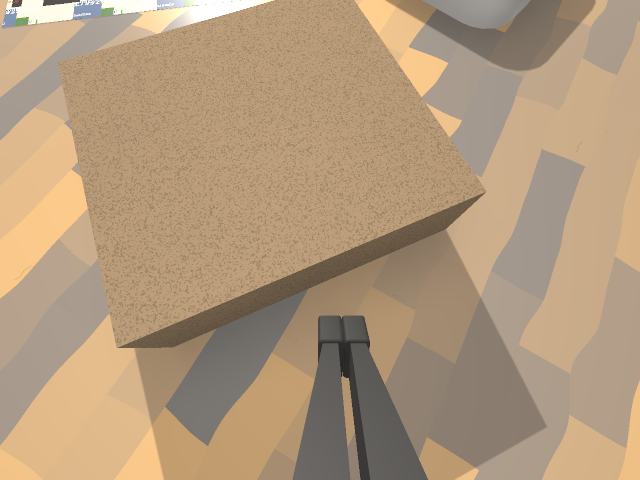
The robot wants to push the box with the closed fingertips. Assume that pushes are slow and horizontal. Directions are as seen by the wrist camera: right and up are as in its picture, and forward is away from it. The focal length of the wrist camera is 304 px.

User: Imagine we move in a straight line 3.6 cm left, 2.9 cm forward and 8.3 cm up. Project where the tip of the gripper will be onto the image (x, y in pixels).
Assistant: [268, 159]

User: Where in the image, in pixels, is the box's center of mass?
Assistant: [263, 150]

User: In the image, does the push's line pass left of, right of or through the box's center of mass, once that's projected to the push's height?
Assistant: Through it

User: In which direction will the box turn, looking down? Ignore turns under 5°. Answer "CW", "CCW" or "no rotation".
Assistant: no rotation

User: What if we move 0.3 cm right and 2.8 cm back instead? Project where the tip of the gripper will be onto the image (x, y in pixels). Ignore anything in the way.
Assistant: [356, 359]

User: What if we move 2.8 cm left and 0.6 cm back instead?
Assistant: [274, 337]
